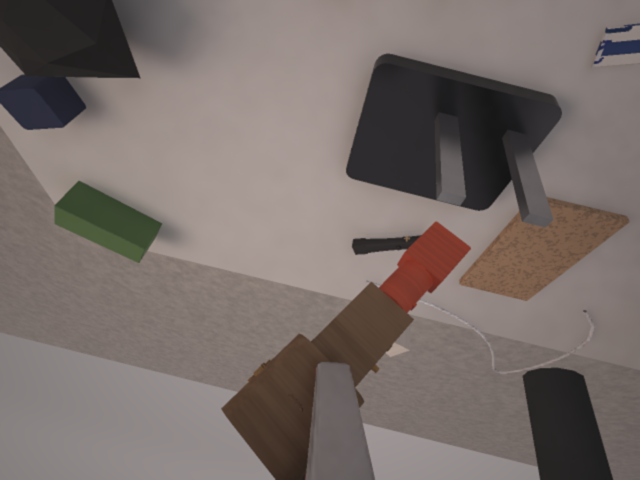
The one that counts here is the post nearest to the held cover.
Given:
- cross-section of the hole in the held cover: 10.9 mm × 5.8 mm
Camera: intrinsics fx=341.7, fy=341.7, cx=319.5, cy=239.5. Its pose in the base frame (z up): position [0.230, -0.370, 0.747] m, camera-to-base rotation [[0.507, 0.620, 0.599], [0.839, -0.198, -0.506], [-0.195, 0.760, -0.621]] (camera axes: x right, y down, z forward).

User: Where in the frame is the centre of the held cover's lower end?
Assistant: [448, 240]
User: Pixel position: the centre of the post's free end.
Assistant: [451, 198]
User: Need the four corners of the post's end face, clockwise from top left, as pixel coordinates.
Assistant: [441, 191], [466, 197], [460, 205], [436, 199]
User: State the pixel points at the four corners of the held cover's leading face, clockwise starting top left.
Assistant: [436, 220], [472, 247], [459, 261], [426, 235]
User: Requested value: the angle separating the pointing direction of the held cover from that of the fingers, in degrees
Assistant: 45
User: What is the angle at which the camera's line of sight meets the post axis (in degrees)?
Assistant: 43
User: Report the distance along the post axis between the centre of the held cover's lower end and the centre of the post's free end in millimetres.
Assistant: 24.6 mm
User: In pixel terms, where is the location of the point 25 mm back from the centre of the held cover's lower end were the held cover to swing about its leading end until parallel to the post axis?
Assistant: [450, 297]
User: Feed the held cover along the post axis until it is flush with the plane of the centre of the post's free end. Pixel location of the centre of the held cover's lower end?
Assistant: [445, 197]
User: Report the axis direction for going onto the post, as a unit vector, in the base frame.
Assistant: [0.00, 0.00, -1.00]
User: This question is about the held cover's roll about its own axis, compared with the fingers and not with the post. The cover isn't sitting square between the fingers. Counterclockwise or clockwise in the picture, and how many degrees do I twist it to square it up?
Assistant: Counterclockwise, 4°
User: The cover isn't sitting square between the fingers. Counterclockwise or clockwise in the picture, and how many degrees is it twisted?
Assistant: Clockwise, 4°
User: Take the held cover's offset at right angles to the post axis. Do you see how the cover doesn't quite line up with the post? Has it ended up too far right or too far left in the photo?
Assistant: It's ended up too far left.
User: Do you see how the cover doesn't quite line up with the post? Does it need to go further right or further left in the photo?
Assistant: It needs to go further right.
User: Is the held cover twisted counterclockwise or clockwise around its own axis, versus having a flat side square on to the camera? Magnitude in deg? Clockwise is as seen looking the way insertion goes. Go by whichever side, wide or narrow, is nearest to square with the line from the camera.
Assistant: 3° counterclockwise
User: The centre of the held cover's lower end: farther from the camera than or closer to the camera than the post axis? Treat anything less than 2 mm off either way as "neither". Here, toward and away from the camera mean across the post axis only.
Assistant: neither
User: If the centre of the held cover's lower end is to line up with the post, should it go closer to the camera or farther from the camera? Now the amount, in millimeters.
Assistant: 1.2 mm farther
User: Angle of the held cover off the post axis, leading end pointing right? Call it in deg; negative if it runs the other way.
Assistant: 33
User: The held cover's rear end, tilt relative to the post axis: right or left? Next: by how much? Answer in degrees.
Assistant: 33° left
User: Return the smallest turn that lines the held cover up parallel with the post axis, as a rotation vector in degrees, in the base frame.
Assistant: [-30, 14, 0]
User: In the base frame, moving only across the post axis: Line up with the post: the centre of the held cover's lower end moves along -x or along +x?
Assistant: +x
